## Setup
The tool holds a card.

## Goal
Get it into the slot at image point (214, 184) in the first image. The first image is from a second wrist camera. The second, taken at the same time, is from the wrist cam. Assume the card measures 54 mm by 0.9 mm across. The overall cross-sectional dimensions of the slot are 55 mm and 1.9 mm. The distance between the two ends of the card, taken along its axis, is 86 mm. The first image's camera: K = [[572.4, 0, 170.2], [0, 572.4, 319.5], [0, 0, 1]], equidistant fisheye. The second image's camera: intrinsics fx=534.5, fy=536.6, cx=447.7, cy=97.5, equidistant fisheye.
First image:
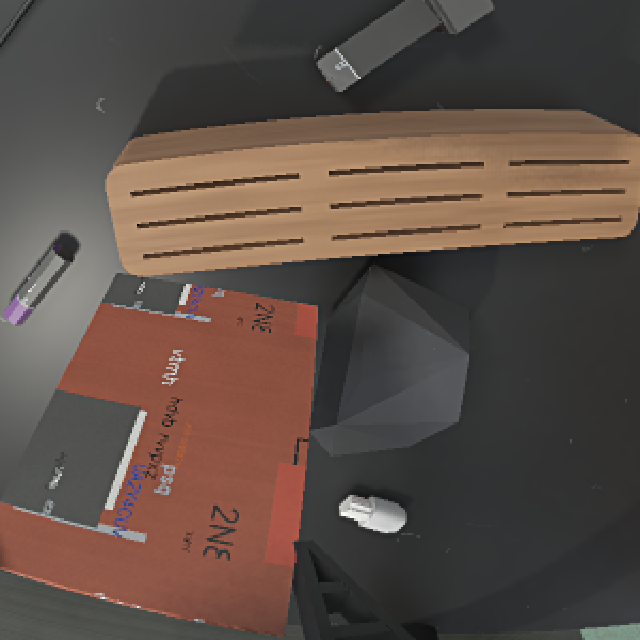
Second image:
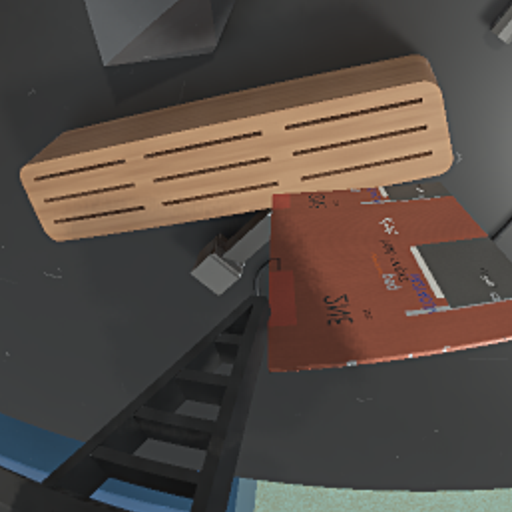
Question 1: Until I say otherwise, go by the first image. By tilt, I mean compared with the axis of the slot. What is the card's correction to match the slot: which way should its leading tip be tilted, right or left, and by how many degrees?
Left, 9 degrees
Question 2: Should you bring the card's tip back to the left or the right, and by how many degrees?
The left, 9°
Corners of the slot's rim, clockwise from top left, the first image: (131, 191), (297, 173), (298, 178), (132, 197)
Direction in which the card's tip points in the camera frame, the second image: [-0.29, -0.17, 0.94]
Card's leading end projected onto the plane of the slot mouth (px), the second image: (359, 134)
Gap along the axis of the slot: 45 mm
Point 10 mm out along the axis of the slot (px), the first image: (214, 194)
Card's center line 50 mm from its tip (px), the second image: (387, 261)
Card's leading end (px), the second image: (357, 189)
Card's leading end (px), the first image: (216, 289)
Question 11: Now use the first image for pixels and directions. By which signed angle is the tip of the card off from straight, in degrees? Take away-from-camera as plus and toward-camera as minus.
-9°
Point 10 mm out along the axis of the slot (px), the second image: (365, 177)
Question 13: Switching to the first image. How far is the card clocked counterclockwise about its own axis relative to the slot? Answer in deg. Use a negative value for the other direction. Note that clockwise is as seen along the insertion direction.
-12
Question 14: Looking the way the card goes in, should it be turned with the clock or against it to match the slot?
Against it
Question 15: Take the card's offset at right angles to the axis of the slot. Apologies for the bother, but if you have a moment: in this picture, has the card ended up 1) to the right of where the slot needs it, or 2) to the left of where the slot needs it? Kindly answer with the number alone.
1
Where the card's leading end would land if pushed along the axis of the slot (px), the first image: (217, 225)
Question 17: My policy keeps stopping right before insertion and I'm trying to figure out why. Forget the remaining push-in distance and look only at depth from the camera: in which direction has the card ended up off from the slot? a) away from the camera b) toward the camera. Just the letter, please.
a
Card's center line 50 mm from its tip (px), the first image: (171, 438)
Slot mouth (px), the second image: (365, 166)
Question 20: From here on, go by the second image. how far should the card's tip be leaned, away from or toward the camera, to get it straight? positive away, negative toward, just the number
-9°
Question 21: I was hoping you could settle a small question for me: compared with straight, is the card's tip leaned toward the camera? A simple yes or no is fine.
No
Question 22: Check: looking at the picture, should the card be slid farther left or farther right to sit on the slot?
Farther right
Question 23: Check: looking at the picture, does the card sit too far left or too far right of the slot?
Too far left
